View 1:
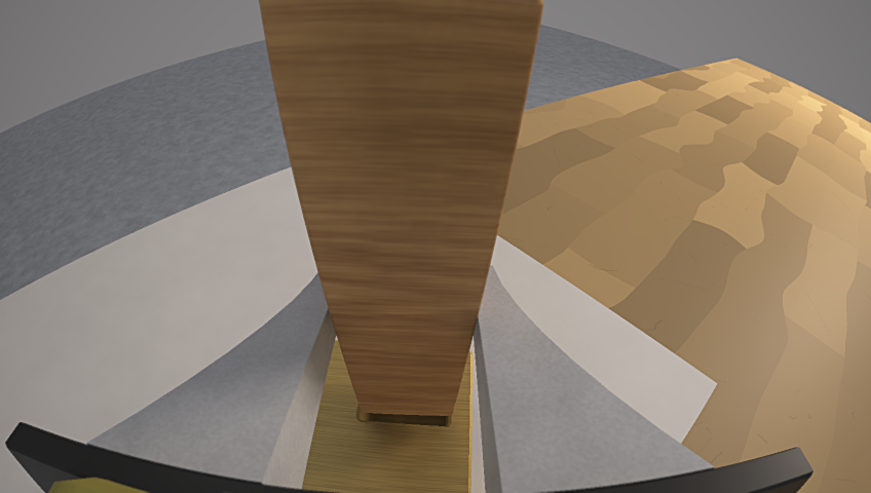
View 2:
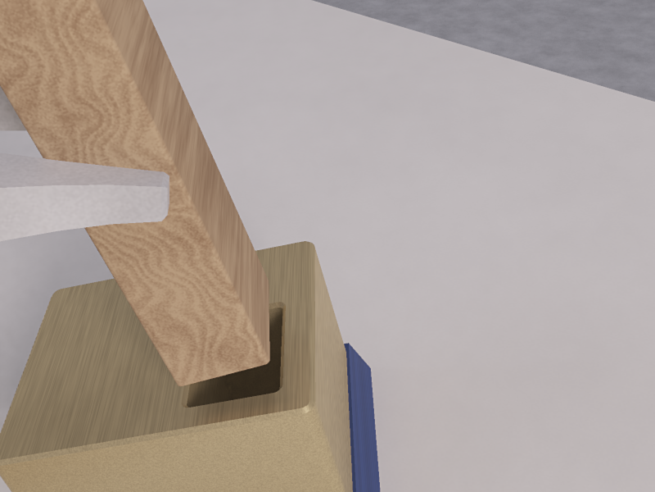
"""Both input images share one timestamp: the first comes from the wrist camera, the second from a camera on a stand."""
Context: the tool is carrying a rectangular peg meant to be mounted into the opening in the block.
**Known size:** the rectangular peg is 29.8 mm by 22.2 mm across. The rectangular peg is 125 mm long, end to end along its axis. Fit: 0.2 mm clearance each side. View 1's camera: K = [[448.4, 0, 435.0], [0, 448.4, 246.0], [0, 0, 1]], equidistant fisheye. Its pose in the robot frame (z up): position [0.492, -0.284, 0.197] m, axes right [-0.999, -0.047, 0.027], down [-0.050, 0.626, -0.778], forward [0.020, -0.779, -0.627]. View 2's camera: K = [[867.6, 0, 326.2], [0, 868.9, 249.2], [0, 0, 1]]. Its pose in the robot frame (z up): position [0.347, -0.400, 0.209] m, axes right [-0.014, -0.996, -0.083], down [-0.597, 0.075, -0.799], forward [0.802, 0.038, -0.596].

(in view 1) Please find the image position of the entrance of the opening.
(405, 392)
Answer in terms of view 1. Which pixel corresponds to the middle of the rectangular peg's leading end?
(407, 383)
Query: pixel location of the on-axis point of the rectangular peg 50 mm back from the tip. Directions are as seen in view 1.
(406, 305)
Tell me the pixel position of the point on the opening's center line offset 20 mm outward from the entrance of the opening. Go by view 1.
(403, 366)
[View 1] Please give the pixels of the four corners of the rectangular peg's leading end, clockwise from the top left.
(367, 353), (450, 357), (451, 414), (362, 411)
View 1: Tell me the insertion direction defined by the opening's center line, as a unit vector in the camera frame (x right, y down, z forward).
[-0.02, 0.68, 0.73]
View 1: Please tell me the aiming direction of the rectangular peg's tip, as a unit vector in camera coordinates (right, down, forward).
[-0.04, 0.63, 0.77]
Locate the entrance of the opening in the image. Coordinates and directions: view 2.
(235, 351)
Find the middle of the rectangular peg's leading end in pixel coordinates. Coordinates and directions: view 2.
(226, 332)
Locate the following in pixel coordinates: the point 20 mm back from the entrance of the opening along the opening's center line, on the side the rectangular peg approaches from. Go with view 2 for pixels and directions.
(211, 290)
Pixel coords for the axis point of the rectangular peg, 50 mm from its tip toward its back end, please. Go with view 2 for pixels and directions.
(139, 162)
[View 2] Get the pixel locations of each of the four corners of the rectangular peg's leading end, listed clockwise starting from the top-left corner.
(189, 304), (266, 283), (267, 363), (181, 386)
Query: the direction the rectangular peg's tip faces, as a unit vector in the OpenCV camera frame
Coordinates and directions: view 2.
[0.29, 0.75, 0.60]
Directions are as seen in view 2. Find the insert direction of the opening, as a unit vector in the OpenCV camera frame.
[0.23, 0.78, 0.58]
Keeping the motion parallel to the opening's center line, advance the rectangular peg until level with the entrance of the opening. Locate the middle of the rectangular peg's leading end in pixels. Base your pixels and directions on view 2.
(235, 354)
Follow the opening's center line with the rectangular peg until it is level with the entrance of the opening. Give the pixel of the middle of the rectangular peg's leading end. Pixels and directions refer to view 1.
(408, 393)
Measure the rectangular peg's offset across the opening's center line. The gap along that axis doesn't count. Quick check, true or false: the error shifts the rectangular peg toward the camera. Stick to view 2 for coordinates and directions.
True
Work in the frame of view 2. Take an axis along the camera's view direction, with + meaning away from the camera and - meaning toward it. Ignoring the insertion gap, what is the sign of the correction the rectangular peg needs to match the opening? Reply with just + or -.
+
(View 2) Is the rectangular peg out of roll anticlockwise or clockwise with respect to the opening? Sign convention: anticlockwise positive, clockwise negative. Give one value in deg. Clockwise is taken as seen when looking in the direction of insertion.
2.4
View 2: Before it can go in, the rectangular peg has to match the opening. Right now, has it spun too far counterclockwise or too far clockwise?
counterclockwise
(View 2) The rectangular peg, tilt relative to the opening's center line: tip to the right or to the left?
right
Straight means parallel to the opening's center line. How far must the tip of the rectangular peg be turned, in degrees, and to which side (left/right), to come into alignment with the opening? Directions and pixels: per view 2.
4.0 degrees, left
